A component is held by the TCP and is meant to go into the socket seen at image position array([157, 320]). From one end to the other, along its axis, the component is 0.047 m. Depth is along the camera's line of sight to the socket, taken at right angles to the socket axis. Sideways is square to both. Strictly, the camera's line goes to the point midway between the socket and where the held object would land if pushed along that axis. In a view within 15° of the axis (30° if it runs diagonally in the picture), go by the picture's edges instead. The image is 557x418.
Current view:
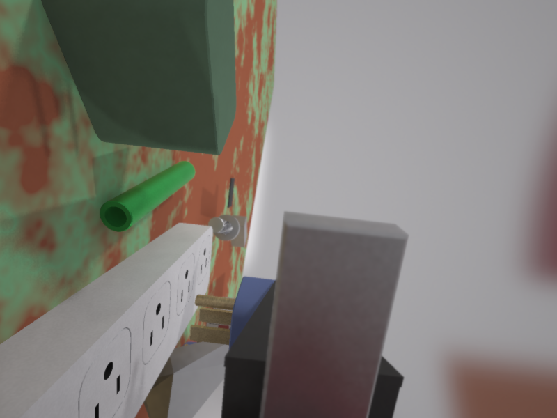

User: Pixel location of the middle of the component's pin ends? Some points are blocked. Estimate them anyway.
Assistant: (195,312)
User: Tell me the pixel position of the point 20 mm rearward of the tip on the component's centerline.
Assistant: (241,318)
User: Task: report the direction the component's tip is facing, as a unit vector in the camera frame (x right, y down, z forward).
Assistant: [-0.99, -0.12, 0.02]
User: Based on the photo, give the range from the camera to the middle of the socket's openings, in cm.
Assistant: 16.4 cm
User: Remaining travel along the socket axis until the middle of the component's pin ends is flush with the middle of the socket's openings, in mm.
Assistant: 20.8 mm
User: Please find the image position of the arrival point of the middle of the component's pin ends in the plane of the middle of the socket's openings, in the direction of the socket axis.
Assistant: (147,306)
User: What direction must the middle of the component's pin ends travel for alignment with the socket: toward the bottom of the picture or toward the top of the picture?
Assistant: down
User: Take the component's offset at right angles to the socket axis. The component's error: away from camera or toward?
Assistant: Toward the camera.
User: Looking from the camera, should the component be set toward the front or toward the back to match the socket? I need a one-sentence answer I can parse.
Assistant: It should be set toward the back.
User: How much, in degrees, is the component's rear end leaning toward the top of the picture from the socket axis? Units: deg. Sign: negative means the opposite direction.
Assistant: 0
